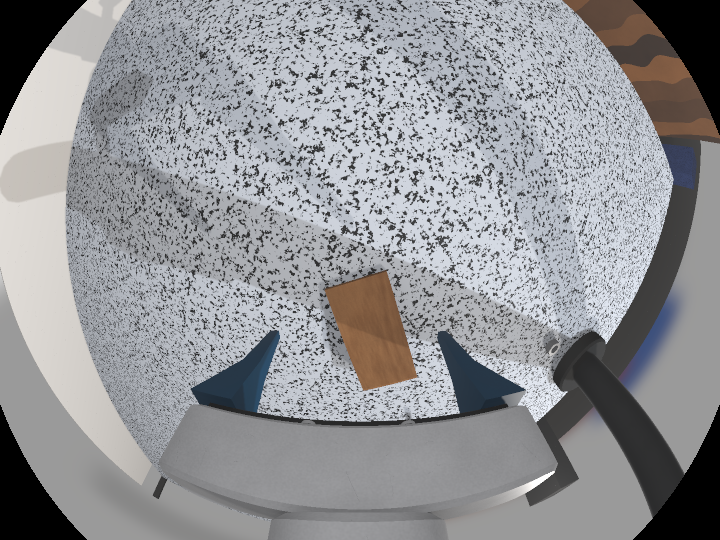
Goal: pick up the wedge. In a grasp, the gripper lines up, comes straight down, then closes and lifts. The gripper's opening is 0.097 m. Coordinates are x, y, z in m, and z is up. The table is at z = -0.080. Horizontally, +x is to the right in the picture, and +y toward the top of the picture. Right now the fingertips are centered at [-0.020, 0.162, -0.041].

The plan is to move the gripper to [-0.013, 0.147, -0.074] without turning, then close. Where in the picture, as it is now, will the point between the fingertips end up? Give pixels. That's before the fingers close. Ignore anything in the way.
[368, 325]

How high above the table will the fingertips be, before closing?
0.006 m

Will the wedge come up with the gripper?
Yes
